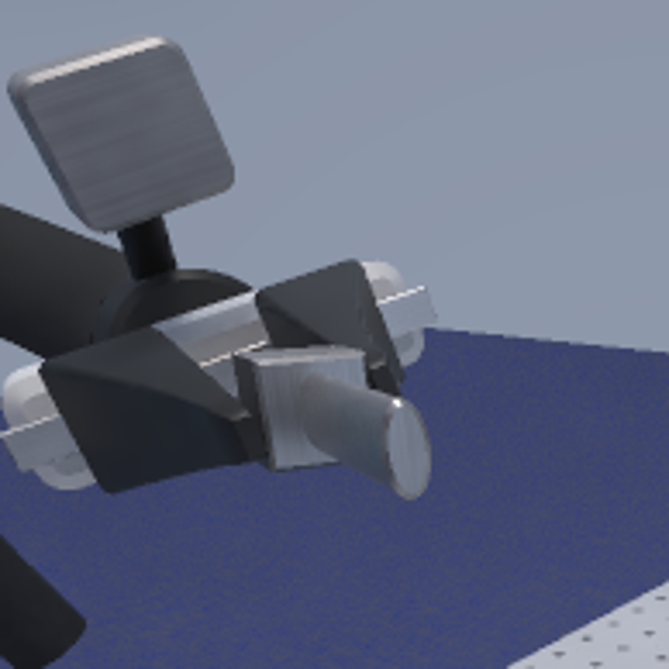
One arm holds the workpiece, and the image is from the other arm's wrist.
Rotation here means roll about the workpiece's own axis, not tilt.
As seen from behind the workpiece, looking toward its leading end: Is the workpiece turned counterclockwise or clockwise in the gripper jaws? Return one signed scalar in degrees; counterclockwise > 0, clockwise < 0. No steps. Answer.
15

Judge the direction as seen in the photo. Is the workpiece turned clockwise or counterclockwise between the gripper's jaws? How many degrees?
15° clockwise

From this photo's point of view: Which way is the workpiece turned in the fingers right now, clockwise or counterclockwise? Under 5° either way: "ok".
Clockwise

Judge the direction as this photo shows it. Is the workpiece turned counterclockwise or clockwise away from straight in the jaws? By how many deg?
15° clockwise
